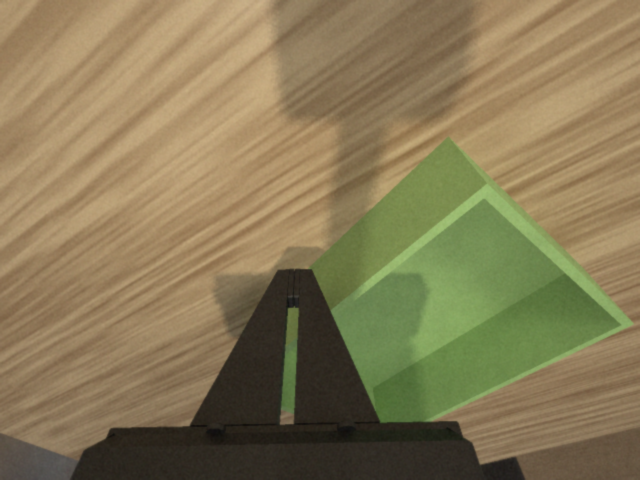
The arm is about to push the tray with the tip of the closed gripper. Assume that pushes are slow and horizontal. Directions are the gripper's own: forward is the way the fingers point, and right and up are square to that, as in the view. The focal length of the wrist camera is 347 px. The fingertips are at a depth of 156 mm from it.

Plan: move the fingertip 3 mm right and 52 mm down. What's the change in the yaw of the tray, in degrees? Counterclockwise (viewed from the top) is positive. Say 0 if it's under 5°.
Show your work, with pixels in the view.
The push goes from (295, 273) to (305, 343).
In the view, it goes mostly down.
The center of mass is at (403, 317). Projected to the push's height, it's at (409, 339).
The push's line passes left of the center of mass.
Pushing down, left of the center of mass, turns it counterclockwise.
Answer: 18

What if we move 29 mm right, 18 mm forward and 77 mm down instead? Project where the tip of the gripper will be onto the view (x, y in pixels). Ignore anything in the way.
(349, 341)
